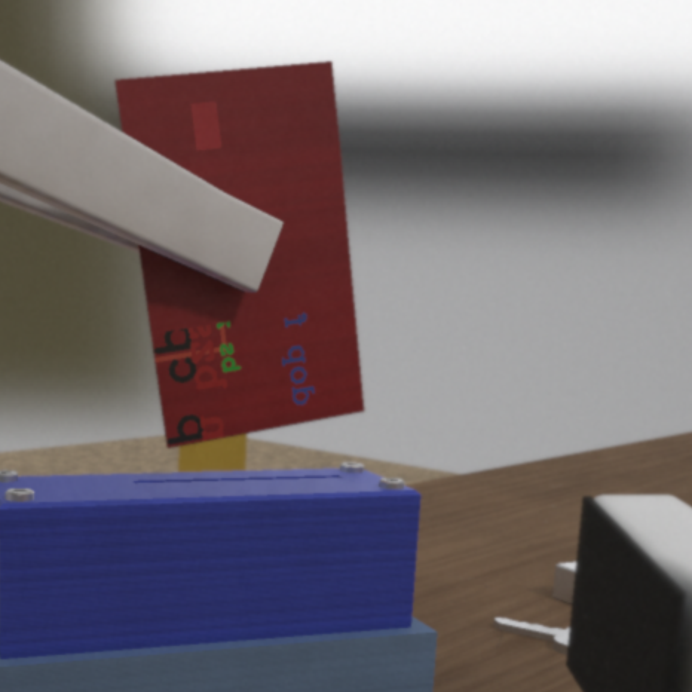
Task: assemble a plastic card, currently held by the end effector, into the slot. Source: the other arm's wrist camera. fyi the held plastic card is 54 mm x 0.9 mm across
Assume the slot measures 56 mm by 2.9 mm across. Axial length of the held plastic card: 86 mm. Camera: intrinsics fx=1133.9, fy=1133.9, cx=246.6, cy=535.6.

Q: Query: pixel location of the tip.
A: (268, 429)
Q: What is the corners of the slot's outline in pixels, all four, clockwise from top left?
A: (132, 480), (338, 475), (342, 477), (134, 483)
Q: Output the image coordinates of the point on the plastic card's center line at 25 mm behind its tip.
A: (256, 331)
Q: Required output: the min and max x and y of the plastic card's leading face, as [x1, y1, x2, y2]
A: [172, 412, 359, 447]
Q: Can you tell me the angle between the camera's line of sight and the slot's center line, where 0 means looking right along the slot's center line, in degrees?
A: 79.8
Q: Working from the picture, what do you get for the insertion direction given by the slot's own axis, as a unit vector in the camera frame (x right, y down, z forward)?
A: [-0.04, 0.97, 0.23]
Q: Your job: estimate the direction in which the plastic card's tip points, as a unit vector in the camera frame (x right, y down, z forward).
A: [0.12, 0.95, 0.28]
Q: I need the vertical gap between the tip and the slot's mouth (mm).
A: 12.6
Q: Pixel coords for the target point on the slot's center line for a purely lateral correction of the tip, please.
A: (242, 429)
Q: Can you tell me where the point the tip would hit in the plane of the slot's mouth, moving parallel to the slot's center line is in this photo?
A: (266, 478)
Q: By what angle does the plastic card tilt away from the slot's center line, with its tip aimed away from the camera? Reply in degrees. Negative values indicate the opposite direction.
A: 3.3
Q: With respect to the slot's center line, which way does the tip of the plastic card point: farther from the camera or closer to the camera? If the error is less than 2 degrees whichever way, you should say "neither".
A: farther
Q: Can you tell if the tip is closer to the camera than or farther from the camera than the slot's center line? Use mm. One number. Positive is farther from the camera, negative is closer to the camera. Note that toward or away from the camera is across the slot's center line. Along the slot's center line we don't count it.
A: 2.8
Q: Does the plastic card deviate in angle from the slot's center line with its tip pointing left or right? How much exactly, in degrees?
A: 8.9 degrees right
